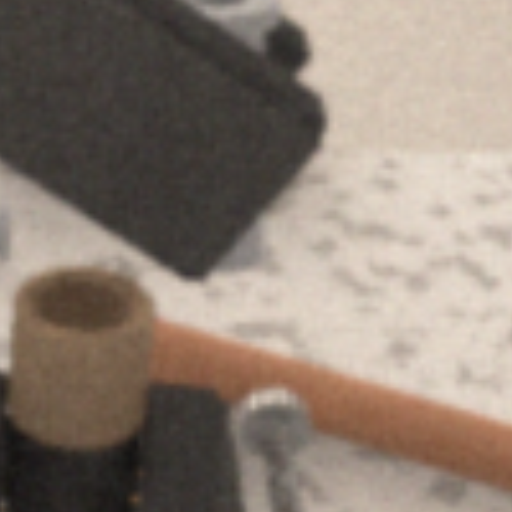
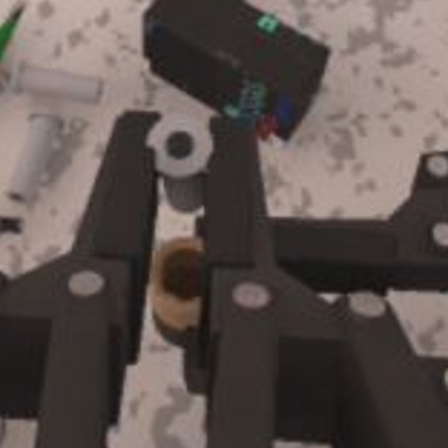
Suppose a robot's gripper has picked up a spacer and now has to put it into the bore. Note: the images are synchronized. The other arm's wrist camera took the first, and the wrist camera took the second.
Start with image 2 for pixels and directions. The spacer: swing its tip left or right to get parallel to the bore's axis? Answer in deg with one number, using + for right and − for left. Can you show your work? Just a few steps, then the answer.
Tip at [186, 193]
20 mm back along its center line: [181, 158]
If it were straight, that would be at [187, 147]
The difference has a component of 5.8 px left
At about 5.6 px/mm, that's 5.8 / 5.6 = 1.0 mm
Its tail end leans asin(1.0 / 20) = 3° that way, so its tip points right
Answer: -3

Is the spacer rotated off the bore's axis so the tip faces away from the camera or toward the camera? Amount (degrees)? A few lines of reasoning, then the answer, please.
If it were straight, the spacer would be seen about 24° from end-on
It's seen about 18° from end-on
Its tail end leans 24 - 18 = 6° toward the camera, so its tip points away from the camera
Answer: 6° away

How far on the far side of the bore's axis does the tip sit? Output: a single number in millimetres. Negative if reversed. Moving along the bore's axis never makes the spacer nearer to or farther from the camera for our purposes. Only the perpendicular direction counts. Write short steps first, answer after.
Image 2: tip at [186, 193], bore at [186, 271]
Image 1: tip at [223, 254], bore at [84, 300]
Let g be the gap along the axis, d the offset away from image 2's camera, and s the offset to the right in image 2
s ≈ -0.4 mm
In image 2 it looks 14.7 mm out along the axis: 0.33 g + 0.94 d = 14.7
In image 1 it looks 5.7 mm out along the axis: 0.85 g + 0.02 d - 0.52 s = 5.7
Solving: g = 6.1 mm, d = 13.5 mm
Answer: 13.5
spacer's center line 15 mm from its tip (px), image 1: [221, 115]
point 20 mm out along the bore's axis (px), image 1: [99, 122]
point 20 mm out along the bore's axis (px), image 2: [188, 232]
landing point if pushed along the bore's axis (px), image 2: [186, 205]
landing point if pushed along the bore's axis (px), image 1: [216, 305]
